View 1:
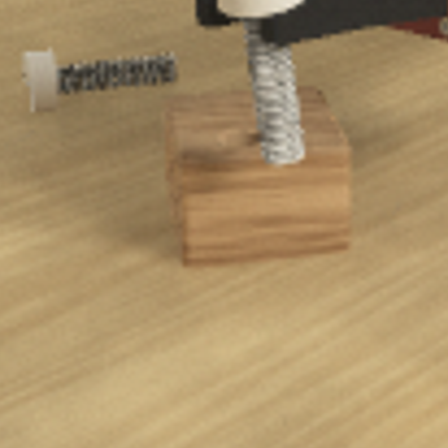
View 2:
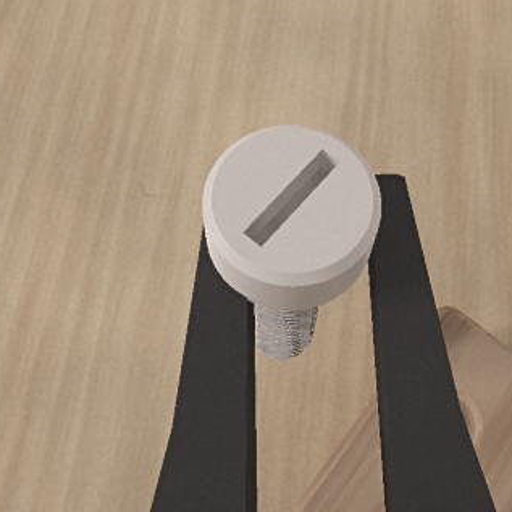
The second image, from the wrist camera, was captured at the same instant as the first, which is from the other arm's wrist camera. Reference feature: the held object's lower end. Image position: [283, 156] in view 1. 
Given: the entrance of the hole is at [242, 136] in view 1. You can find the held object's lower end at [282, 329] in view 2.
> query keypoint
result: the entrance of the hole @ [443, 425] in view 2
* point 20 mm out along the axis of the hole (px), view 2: [465, 410]

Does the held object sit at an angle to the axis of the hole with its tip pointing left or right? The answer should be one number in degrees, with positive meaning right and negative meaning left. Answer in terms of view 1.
6.4

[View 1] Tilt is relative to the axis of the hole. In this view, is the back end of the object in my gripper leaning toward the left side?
Yes
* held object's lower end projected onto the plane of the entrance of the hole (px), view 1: [283, 183]
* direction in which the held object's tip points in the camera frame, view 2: [-0.08, 0.54, 0.84]
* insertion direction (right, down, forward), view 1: [-0.02, 0.92, 0.38]
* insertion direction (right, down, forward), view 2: [-0.01, 0.46, 0.89]

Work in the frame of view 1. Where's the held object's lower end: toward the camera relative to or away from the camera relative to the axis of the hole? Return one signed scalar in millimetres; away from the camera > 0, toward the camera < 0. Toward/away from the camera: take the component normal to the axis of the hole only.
-27.2

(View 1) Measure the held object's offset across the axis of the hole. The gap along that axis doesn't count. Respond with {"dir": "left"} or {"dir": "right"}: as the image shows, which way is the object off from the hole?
{"dir": "right"}

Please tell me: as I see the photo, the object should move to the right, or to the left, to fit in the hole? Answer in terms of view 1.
To the left
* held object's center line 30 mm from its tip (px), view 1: [266, 34]

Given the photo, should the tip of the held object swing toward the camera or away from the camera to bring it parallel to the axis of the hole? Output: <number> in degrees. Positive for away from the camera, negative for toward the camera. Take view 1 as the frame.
-1.1
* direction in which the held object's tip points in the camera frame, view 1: [0.09, 0.91, 0.41]
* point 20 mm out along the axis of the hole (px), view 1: [240, 61]
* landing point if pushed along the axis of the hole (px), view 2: [284, 338]

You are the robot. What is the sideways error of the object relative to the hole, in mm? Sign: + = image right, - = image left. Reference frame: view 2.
-25.5 mm

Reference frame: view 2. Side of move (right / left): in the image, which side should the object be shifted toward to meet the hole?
Right

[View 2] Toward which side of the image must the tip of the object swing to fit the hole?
Right

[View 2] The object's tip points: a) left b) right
a
